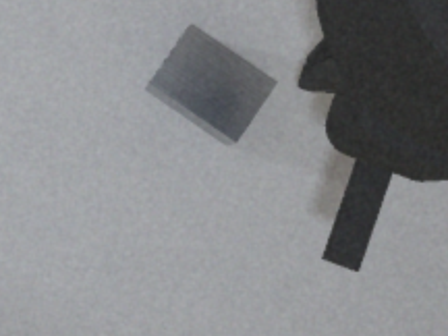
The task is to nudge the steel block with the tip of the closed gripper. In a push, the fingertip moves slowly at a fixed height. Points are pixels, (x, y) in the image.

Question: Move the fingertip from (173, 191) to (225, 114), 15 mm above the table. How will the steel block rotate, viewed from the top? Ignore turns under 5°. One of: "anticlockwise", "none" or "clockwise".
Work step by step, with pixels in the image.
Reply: In the image, it goes mostly up.
The center of mass is at (209, 85).
The push's line passes right of the center of mass.
Pushing up, right of the center of mass, turns it counterclockwise.
Answer: anticlockwise
